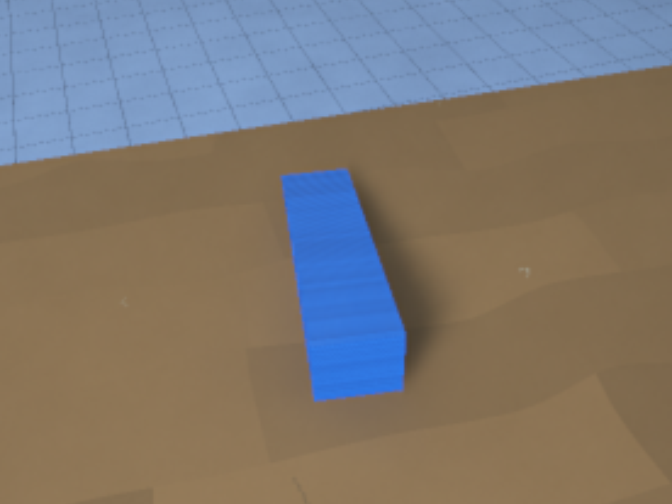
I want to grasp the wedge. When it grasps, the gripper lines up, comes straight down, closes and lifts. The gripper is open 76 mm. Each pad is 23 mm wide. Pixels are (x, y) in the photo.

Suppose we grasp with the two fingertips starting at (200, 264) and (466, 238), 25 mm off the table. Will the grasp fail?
Yes
